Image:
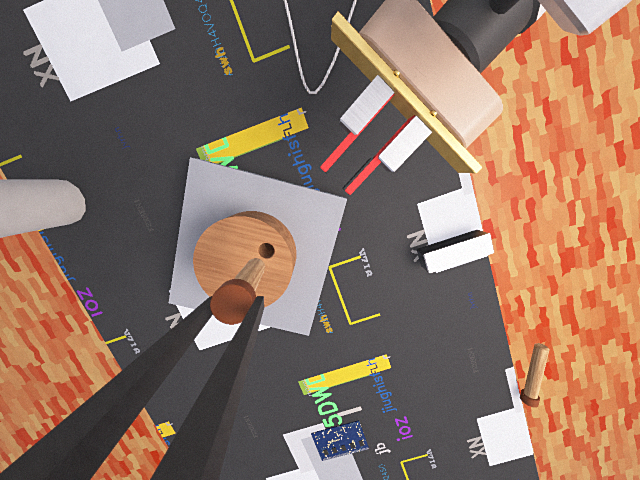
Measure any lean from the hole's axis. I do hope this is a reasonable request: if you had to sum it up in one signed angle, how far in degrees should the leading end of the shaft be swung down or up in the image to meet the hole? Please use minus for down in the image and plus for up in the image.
+7°
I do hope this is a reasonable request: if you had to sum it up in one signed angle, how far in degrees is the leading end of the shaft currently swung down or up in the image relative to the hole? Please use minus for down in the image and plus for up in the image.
-7°
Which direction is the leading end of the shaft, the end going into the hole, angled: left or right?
left
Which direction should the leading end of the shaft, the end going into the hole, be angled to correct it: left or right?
right
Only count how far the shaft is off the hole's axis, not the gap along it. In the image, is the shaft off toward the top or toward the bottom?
Bottom
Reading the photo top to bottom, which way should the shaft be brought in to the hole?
Toward the top
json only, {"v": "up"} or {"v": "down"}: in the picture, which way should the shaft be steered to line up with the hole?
{"v": "up"}
